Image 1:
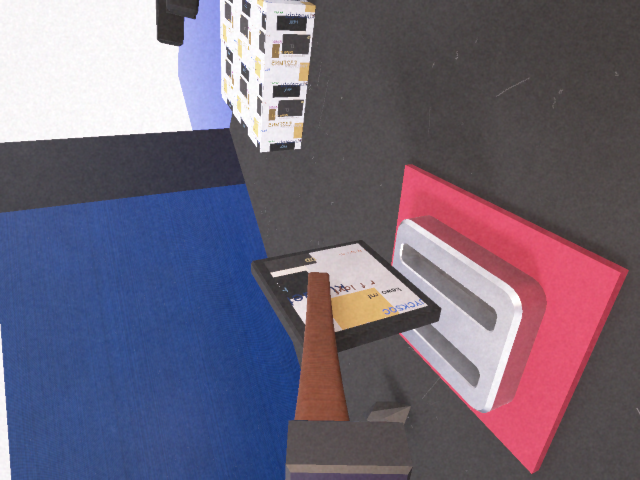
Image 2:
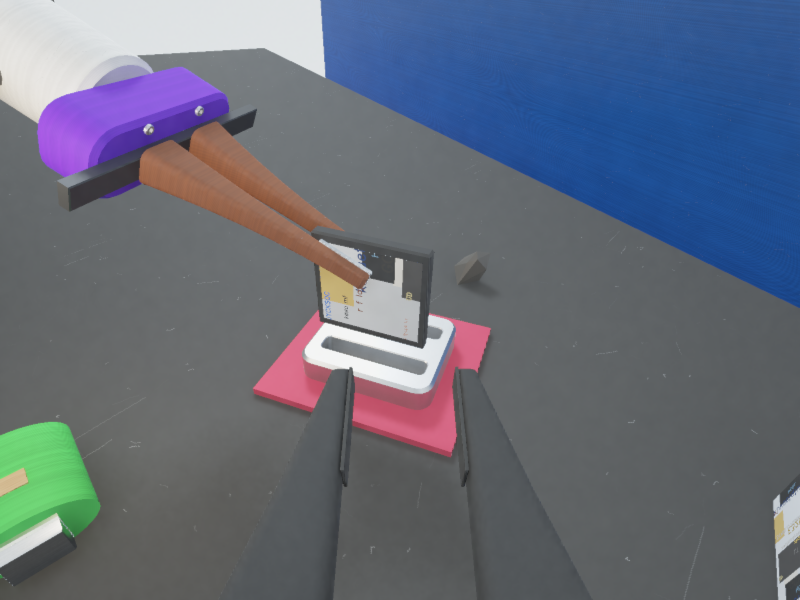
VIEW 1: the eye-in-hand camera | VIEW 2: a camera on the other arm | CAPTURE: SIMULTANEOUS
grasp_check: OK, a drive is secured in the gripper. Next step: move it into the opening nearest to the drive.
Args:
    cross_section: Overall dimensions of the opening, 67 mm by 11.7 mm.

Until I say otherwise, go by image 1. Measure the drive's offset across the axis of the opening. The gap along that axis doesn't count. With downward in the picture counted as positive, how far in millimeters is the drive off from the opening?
-8 mm
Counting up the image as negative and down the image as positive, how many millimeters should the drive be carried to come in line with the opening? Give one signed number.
+8 mm
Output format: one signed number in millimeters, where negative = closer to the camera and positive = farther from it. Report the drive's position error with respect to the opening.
-3
